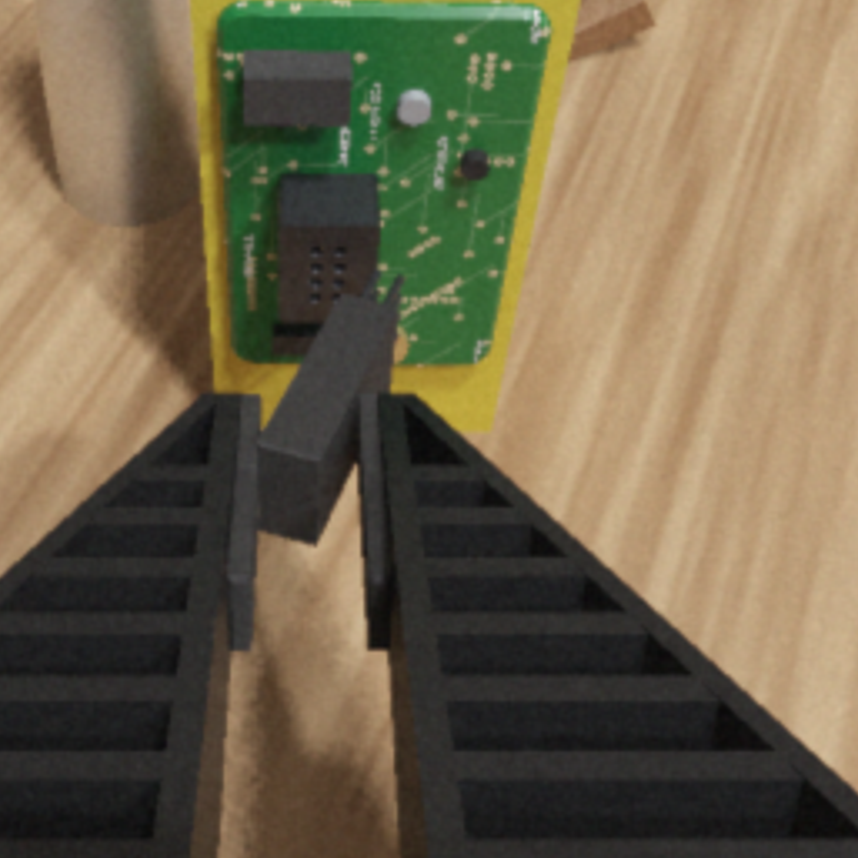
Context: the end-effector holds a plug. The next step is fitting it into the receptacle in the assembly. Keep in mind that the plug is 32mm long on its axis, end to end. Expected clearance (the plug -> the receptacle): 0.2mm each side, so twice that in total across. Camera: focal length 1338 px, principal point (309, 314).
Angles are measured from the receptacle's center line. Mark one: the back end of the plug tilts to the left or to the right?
left
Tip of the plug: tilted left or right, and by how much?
Right by 19°
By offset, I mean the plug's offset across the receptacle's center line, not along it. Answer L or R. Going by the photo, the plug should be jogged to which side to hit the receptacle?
L
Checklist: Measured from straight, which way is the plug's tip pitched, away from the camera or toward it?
The tip is pitched 15° away from the camera.
